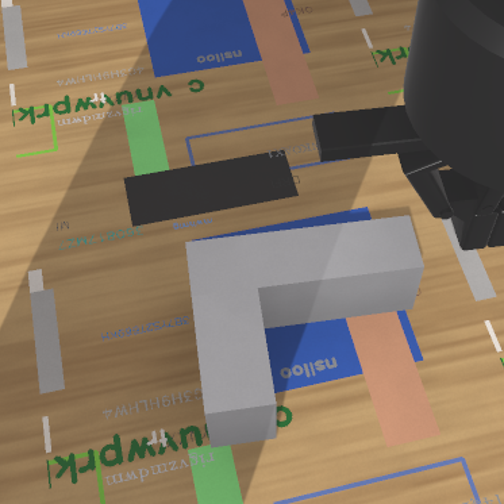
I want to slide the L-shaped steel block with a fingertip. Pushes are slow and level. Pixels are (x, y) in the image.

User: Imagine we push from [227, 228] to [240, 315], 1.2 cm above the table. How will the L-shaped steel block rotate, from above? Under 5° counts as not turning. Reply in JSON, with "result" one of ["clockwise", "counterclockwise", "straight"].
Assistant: {"result": "counterclockwise"}
